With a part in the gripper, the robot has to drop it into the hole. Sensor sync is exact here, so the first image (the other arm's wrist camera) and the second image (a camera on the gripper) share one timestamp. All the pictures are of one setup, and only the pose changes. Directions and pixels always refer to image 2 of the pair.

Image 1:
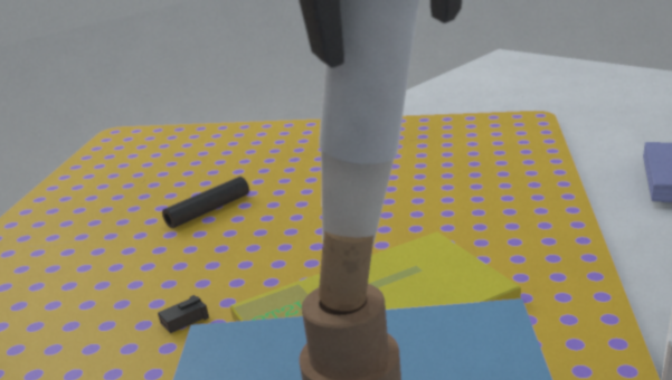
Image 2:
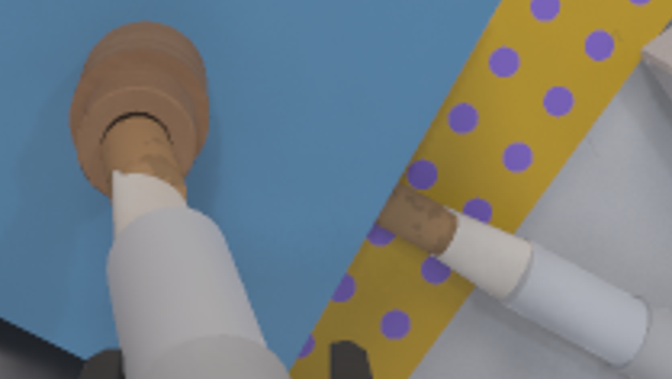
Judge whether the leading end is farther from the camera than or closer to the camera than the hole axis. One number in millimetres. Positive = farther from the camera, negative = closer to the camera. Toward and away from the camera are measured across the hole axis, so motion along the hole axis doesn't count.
0.0
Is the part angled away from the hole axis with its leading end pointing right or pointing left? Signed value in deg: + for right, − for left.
-10
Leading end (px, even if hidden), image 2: (135, 148)
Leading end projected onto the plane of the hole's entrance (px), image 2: (135, 146)
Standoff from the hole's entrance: 0.9 mm

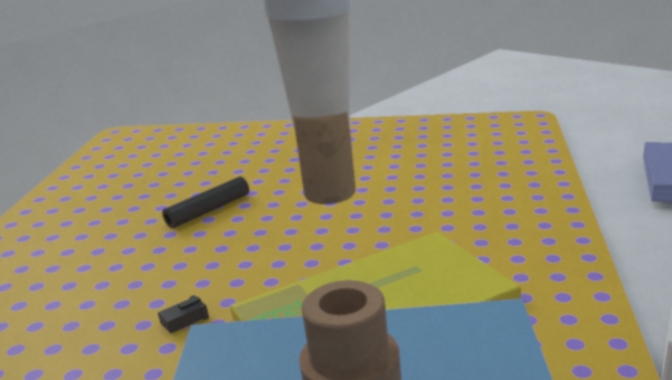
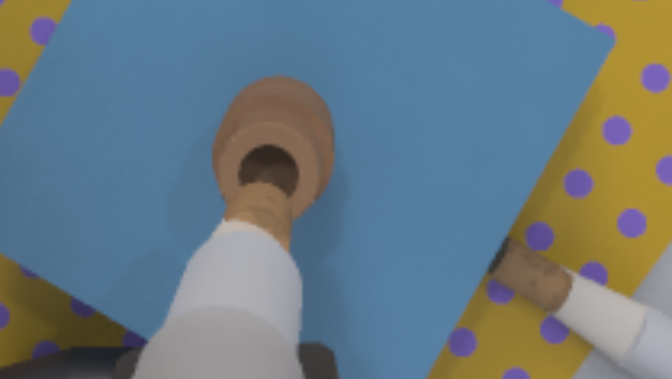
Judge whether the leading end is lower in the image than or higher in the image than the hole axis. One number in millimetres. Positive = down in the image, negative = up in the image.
0.0
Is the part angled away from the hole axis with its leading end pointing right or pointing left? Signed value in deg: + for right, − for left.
0
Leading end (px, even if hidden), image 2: (259, 215)
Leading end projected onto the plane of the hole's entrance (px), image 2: (268, 175)
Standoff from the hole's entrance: 21.9 mm

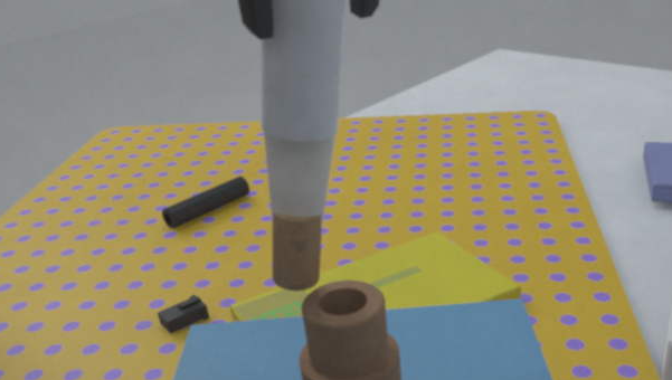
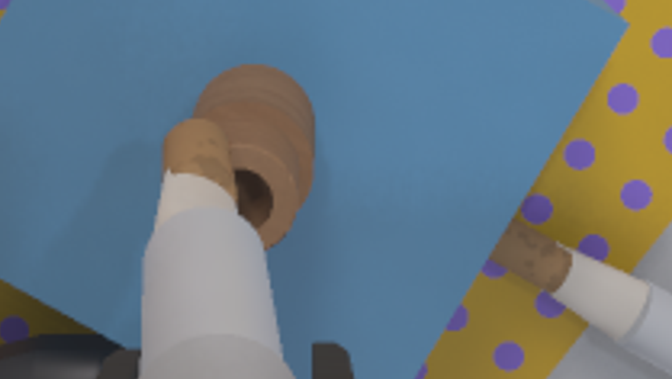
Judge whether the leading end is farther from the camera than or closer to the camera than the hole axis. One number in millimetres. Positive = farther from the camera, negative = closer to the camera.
-6.5
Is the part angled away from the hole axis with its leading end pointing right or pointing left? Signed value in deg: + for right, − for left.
-9
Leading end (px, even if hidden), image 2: (196, 149)
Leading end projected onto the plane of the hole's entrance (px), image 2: (198, 141)
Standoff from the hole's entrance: 3.0 mm
